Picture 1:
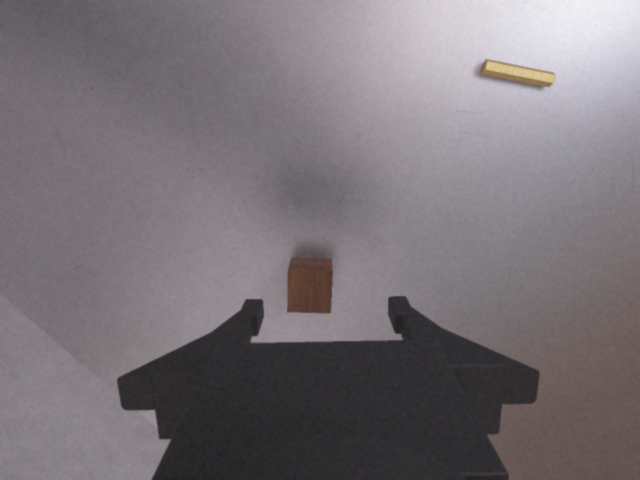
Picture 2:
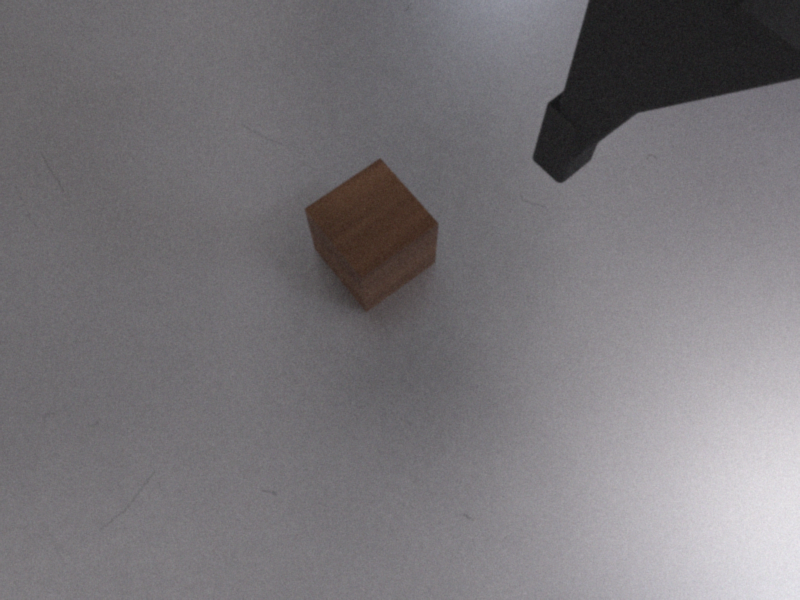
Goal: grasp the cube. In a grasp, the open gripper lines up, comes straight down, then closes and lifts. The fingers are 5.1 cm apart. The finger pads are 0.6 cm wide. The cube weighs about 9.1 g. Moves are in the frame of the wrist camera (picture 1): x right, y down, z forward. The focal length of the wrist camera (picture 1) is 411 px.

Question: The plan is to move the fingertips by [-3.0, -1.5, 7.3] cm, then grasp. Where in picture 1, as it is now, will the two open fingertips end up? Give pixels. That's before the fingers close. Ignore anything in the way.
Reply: [229, 262] and [316, 260]

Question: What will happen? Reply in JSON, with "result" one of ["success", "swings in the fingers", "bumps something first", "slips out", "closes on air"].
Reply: {"result": "bumps something first"}

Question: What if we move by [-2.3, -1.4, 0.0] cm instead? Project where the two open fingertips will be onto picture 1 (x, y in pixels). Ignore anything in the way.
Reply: [207, 274] and [331, 272]

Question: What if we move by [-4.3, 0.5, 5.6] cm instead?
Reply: [199, 299] and [291, 297]
